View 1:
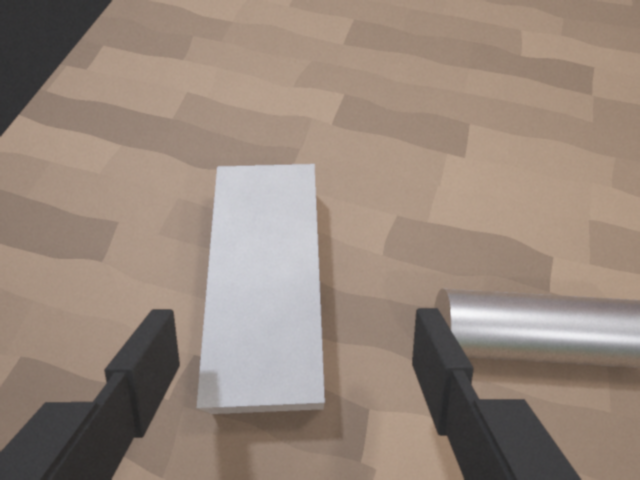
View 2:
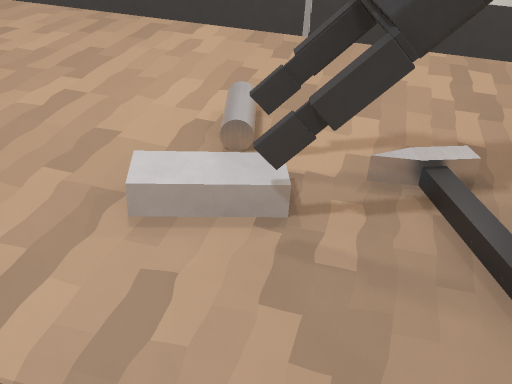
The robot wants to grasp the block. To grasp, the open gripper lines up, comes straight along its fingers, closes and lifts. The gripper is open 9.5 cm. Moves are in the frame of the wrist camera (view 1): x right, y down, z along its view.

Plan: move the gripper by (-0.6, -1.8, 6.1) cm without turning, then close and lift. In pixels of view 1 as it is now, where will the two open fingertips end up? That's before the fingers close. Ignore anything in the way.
(204, 278) and (378, 278)

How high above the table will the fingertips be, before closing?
1.4 cm

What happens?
It's held firmly, and lifts cleanly.

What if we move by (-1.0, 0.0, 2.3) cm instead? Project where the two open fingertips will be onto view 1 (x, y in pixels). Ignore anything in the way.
(171, 327) and (379, 326)
